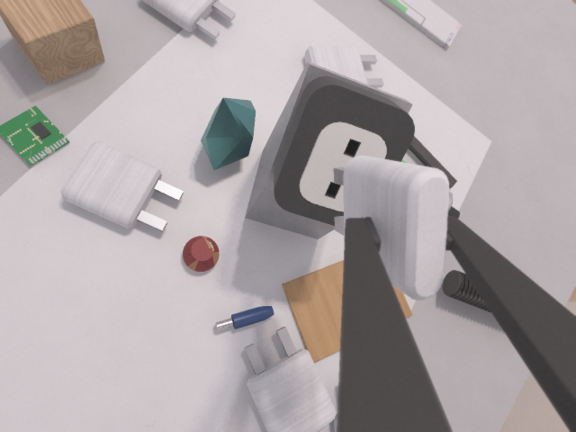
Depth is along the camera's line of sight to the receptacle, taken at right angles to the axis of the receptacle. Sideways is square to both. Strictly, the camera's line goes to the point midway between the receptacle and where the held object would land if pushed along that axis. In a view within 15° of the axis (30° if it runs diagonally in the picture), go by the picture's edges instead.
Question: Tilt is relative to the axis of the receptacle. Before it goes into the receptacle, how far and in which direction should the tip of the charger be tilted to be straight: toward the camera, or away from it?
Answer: 6° toward the camera

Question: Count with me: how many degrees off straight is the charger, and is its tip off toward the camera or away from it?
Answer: 6 degrees, away from the camera.

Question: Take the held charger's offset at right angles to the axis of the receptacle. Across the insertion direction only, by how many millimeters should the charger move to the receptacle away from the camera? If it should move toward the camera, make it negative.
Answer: -7 mm

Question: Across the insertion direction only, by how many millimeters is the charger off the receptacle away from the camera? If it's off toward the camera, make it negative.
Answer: +7 mm

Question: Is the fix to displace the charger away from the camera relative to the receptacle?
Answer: No

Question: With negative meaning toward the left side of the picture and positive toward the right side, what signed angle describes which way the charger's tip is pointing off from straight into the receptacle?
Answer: -22°

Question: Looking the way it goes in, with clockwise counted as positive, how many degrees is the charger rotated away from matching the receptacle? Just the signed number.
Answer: -20

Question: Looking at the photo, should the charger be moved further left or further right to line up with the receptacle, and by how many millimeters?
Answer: Further right, 7 mm

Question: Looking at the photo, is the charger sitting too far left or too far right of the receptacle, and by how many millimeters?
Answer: Too far left, 7 mm

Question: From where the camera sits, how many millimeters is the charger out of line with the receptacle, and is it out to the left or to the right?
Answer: 7 mm, to the left
